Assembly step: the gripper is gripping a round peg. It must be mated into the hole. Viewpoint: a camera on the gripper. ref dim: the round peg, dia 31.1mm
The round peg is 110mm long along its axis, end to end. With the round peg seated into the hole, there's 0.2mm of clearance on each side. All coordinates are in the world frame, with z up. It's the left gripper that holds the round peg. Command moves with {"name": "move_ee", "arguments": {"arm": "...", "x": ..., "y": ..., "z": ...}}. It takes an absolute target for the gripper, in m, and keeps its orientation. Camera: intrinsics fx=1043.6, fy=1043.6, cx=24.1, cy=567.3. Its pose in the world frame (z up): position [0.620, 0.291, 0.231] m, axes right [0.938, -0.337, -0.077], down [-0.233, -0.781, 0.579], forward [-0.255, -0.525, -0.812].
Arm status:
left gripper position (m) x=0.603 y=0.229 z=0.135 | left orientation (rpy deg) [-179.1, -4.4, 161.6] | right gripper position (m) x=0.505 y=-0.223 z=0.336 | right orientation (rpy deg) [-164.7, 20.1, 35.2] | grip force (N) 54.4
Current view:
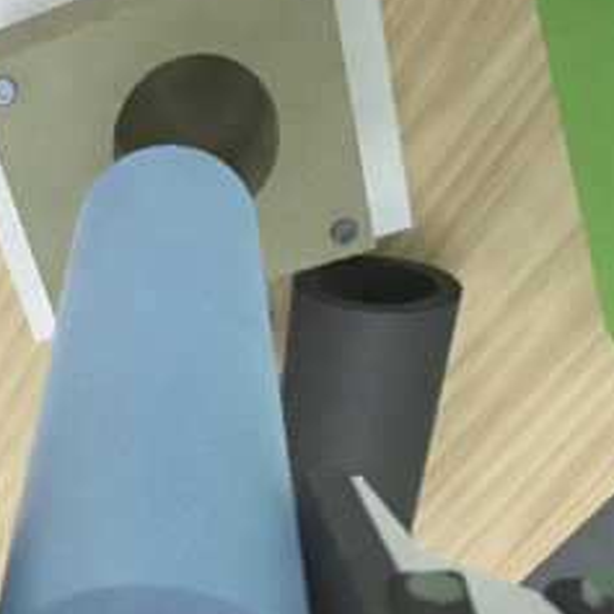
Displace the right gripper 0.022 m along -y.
{"name": "move_ee", "arguments": {"arm": "right", "x": 0.505, "y": -0.245, "z": 0.336}}

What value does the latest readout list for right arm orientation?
[-164.7, 20.1, 35.2]
